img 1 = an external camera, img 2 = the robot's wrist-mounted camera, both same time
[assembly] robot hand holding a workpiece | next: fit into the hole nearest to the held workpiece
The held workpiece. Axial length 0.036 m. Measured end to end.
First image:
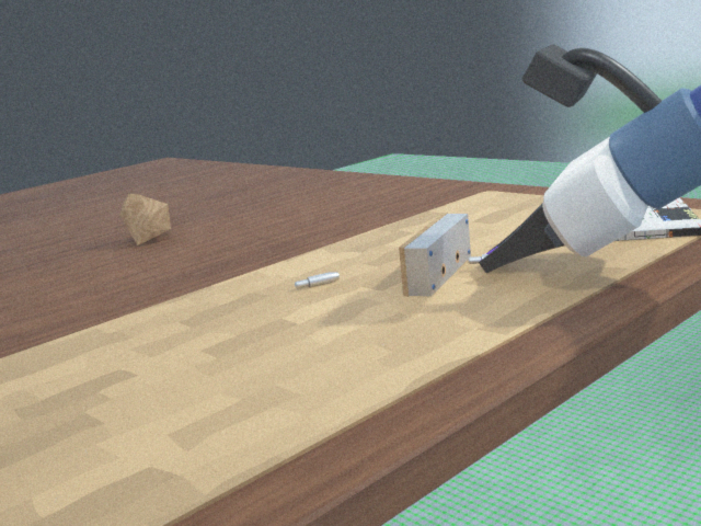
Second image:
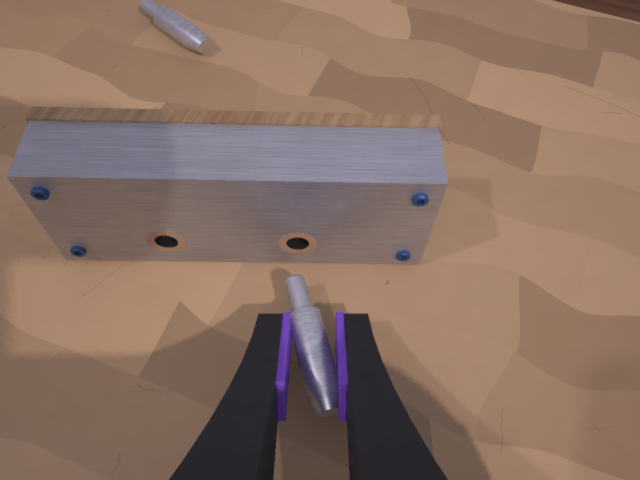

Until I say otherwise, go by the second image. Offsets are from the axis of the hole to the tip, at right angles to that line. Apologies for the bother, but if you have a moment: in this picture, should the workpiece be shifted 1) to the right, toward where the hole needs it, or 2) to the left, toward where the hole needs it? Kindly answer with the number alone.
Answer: 1
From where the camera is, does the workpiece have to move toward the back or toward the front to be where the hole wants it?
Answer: front
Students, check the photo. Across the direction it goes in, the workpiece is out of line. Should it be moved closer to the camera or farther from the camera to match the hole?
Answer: Closer
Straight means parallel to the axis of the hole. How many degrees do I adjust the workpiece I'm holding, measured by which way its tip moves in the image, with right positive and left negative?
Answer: 14°
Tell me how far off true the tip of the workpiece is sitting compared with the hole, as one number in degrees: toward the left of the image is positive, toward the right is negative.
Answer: 14°
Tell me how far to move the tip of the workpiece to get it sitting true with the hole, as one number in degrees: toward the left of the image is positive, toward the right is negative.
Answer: -14°
